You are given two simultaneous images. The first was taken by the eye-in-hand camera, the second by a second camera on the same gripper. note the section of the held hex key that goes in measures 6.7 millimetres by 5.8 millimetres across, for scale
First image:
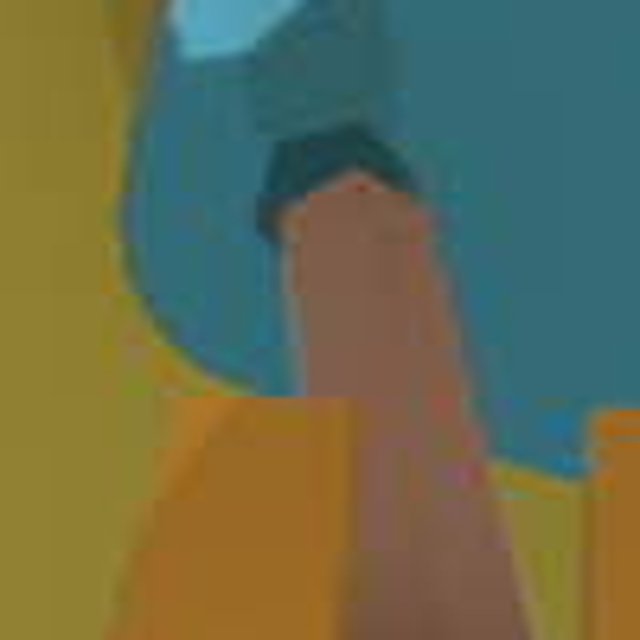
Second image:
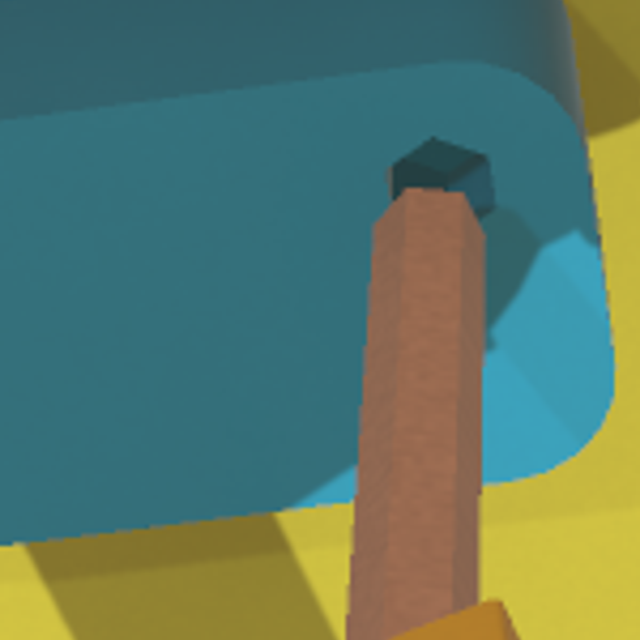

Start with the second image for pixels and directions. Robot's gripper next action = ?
Tilt the held hex key's rear end 2 degrees right and 2 degrees towards the camera, pivoting on its leading end. Twist it 15 degrees clockwise, as seen from its rear end. Shift the held hex key 0.7 mm right. Then guide it straight in.

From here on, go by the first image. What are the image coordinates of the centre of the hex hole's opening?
[337, 204]

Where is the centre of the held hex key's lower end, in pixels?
[352, 244]

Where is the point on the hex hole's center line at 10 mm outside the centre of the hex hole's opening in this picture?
[337, 280]

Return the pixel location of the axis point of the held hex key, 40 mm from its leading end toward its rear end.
[420, 599]

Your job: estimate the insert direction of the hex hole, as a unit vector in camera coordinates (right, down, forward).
[-0.04, -0.07, 1.00]

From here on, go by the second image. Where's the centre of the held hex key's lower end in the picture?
[430, 226]

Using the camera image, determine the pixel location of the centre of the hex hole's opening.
[441, 189]

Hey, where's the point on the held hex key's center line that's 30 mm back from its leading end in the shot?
[415, 554]

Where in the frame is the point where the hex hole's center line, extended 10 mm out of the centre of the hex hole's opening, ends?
[443, 277]

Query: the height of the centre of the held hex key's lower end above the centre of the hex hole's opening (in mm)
4.4 mm

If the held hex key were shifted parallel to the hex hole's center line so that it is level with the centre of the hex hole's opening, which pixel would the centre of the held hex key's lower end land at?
[429, 188]

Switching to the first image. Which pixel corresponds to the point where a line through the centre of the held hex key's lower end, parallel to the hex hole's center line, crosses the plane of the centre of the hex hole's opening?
[352, 211]

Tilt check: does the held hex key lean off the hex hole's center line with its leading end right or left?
Left

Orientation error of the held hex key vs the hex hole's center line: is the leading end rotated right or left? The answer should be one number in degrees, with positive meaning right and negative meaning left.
-3
